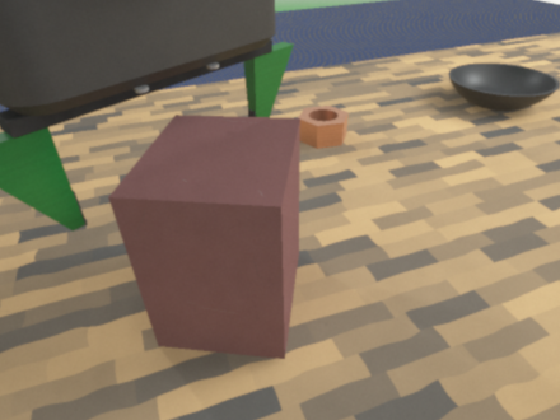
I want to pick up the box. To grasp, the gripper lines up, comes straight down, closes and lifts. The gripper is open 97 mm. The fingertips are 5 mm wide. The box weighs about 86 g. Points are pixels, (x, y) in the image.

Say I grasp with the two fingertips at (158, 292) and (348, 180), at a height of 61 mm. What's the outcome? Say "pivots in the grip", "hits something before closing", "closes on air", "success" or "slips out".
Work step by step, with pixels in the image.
Way in: clear.
The fingers overlap it by 22 mm from their tips.
They meet a corner or a slope.
That's too steep for friction to hold.
Answer: slips out
